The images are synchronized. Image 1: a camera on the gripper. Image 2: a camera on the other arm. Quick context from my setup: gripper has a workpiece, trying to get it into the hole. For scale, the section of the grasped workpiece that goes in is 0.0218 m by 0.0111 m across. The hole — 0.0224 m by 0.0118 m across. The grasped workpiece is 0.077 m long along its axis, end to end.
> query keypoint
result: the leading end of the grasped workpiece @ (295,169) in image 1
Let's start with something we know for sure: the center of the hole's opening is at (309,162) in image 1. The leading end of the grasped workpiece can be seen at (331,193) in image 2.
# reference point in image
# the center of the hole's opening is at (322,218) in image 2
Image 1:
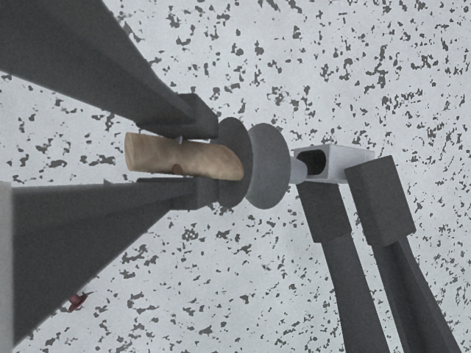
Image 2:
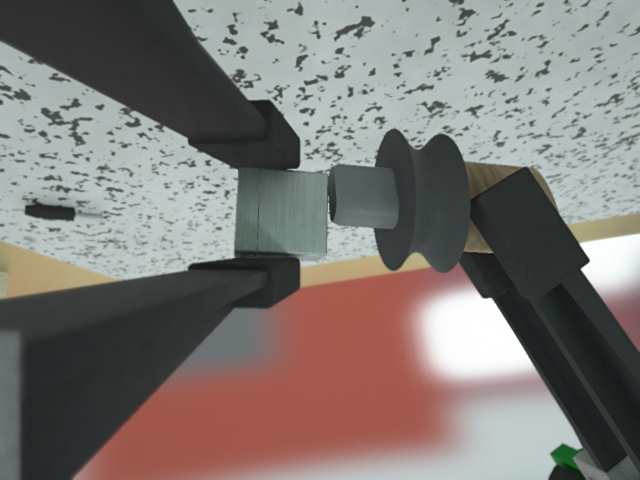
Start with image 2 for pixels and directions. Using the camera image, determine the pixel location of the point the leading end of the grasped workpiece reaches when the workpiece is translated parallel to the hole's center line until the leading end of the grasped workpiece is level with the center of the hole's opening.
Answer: (325,193)
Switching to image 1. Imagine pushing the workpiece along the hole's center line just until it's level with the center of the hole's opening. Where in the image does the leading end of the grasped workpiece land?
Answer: (298,169)
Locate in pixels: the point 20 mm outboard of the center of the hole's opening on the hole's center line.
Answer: (273,158)
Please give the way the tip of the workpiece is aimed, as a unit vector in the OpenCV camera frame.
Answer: [0.90, 0.08, 0.43]
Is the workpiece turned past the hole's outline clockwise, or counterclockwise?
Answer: clockwise
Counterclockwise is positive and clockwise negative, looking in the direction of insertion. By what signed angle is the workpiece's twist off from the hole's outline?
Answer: -20°
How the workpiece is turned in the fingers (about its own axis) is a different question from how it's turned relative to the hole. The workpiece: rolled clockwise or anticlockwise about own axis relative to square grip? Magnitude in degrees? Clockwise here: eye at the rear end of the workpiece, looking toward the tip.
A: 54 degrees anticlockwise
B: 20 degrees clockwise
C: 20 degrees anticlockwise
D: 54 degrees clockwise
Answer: B
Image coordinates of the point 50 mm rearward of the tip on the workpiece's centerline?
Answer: (197,157)
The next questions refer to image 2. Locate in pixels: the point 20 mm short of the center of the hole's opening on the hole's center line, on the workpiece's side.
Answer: (381,222)
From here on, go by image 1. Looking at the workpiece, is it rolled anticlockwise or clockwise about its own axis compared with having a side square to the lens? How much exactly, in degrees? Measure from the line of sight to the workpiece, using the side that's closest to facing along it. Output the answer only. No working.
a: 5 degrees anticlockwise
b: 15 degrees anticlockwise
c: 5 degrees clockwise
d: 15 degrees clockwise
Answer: d
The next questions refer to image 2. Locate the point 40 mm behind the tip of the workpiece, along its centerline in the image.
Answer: (447,202)
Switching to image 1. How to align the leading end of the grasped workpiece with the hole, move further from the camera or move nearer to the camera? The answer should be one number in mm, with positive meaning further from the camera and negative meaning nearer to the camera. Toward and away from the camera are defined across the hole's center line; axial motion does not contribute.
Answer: -7.3
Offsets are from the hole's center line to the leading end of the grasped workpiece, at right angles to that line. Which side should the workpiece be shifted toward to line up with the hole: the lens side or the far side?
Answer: the lens side
